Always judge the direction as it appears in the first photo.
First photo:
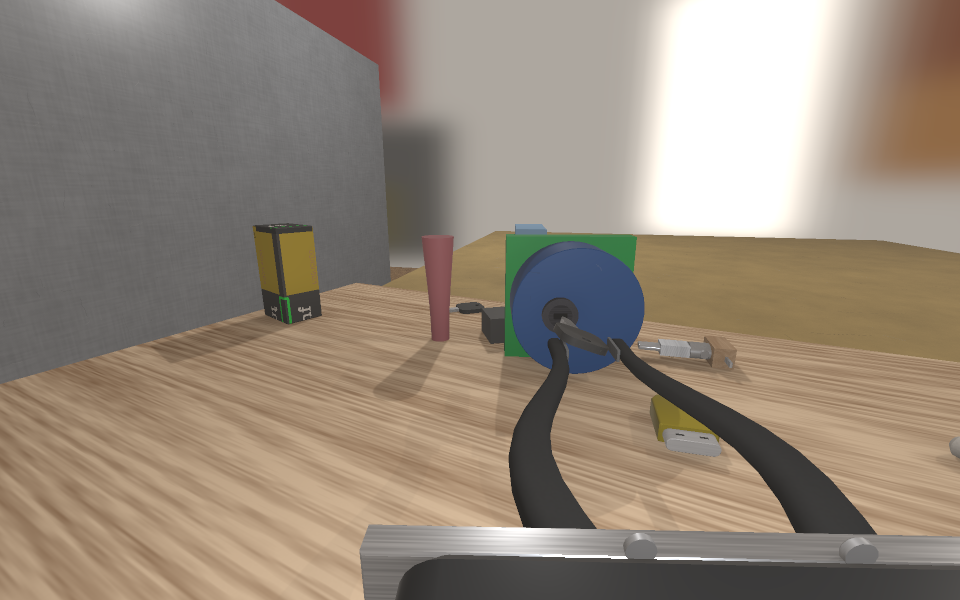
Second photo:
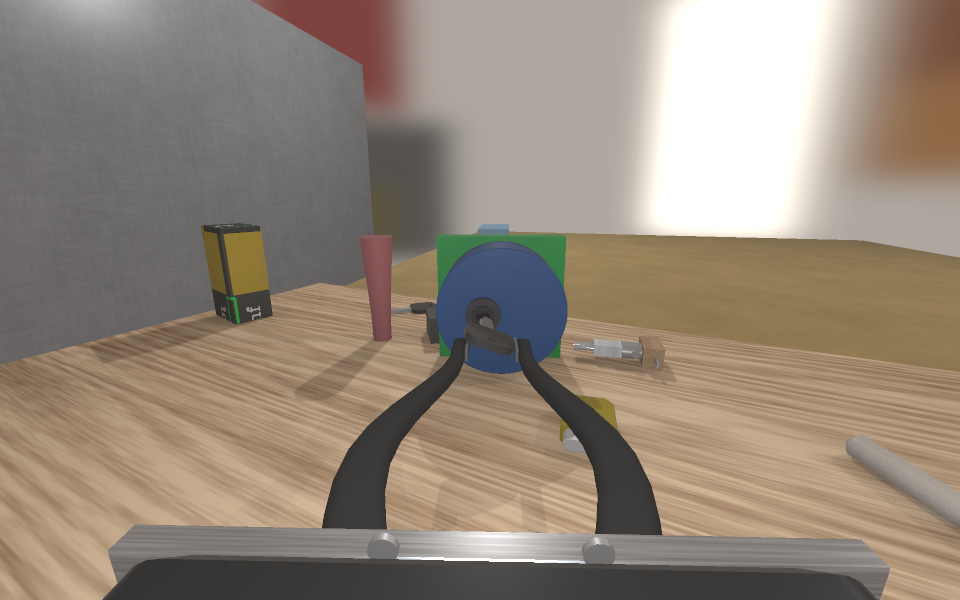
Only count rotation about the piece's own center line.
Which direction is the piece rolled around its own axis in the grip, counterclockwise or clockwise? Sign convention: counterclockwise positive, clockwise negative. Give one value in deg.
-20

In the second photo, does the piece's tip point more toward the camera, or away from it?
away
